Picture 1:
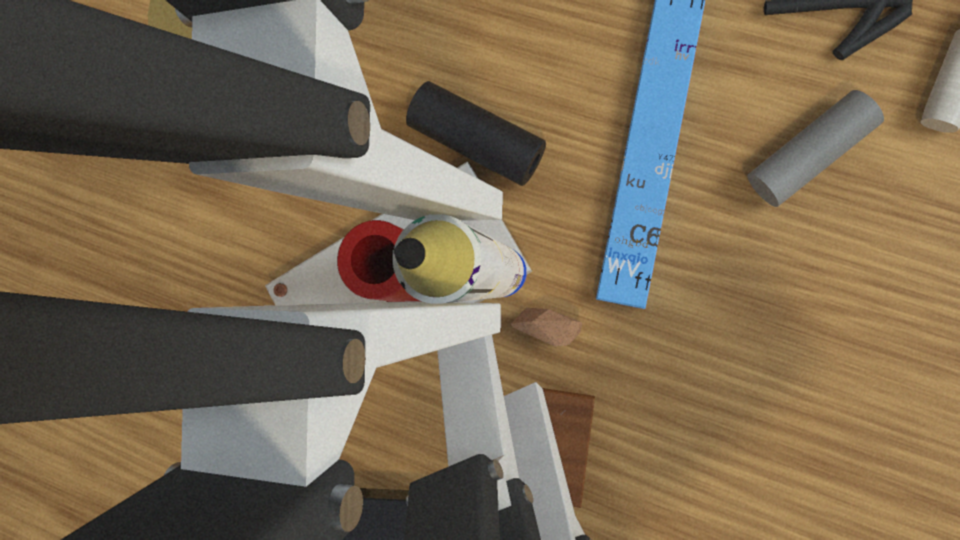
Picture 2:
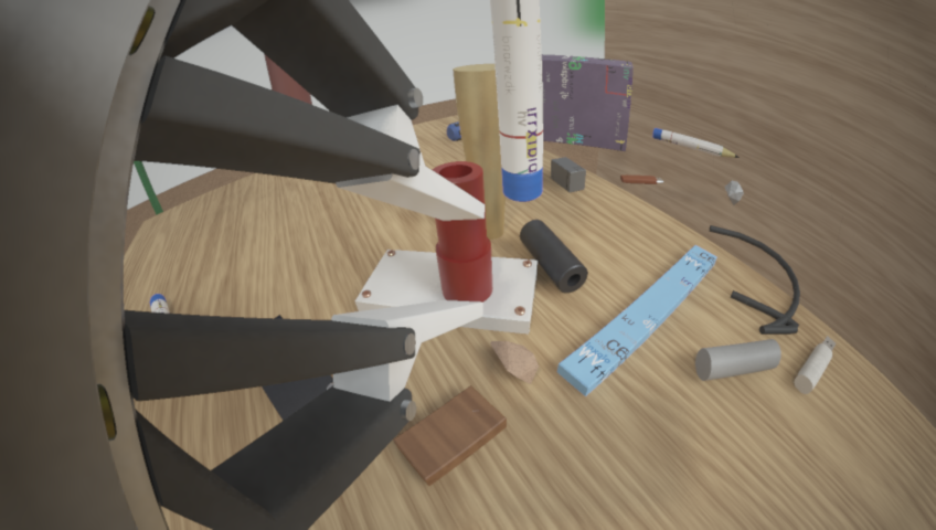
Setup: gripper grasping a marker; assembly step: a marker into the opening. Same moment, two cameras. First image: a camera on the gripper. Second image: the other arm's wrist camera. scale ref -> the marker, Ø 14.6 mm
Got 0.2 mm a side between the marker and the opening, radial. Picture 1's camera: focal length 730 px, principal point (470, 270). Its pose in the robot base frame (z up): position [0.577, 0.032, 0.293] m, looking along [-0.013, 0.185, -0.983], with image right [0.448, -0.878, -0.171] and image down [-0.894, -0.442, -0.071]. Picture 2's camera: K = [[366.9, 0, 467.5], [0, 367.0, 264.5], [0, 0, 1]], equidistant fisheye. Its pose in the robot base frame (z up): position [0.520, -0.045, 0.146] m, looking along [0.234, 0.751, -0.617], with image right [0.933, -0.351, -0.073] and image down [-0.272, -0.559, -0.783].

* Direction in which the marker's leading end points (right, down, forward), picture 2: [0.09, 0.75, 0.65]
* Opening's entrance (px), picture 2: (455, 171)
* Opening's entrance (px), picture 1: (374, 259)
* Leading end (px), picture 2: (522, 193)
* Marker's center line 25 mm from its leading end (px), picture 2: (521, 129)
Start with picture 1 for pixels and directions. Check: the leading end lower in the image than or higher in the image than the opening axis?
Lower
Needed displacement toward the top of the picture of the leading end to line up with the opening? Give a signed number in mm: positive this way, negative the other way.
4.4
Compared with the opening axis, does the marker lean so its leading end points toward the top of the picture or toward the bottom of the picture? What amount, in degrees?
3° up
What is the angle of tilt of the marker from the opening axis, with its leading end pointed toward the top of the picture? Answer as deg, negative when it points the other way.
3
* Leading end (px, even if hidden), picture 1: (501, 271)
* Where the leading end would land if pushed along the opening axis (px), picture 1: (502, 272)
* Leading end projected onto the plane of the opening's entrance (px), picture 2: (522, 198)
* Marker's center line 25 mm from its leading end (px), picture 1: (490, 269)
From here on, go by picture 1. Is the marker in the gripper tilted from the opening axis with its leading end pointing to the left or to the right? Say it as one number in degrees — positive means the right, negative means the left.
-1
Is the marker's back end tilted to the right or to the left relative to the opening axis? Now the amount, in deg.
1° right
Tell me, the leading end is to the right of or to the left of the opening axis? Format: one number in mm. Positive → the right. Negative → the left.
39.0
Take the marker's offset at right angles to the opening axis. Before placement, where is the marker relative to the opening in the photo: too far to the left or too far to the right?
It's too far to the right.
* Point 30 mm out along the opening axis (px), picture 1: (340, 249)
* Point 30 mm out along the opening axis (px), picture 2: (449, 105)
